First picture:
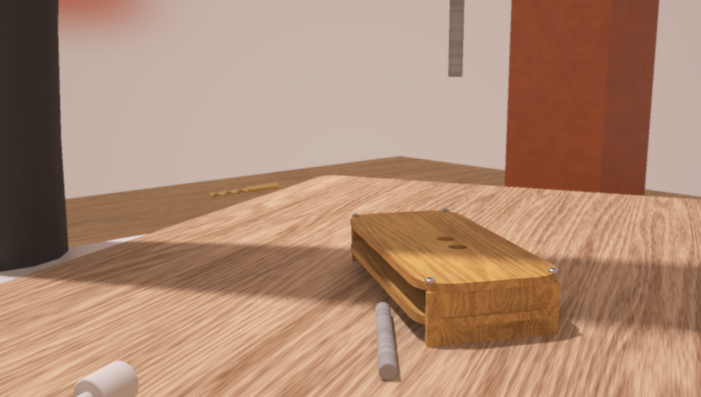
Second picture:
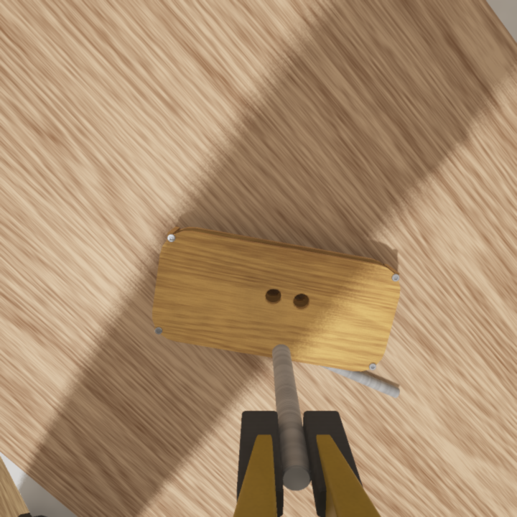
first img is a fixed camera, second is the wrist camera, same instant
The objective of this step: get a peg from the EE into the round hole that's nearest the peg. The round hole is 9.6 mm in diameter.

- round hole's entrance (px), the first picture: [445, 238]
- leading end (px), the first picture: [455, 76]
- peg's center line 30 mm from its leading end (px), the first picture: [456, 16]
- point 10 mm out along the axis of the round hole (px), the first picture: [446, 220]
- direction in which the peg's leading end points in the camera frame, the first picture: [0.00, 0.98, 0.19]
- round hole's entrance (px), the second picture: [273, 296]
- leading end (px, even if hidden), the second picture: [281, 352]
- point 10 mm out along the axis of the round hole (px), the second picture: [274, 302]
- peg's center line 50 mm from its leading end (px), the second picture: [290, 426]
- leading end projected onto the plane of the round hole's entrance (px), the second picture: [273, 291]
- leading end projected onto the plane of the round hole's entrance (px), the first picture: [451, 237]
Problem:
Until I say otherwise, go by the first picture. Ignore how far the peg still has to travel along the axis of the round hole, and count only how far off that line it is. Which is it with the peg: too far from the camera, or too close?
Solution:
Too far from the camera, 2 mm.
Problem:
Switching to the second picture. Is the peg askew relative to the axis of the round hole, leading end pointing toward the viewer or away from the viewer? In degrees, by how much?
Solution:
0°
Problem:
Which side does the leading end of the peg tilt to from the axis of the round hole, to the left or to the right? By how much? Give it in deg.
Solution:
0°
